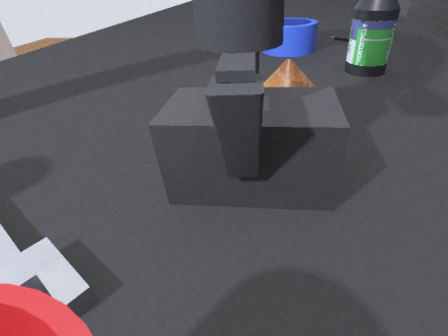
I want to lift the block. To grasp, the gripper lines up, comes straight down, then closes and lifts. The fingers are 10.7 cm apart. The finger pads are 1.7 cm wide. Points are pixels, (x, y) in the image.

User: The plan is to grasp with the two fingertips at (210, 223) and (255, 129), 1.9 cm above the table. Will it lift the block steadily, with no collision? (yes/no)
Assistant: yes
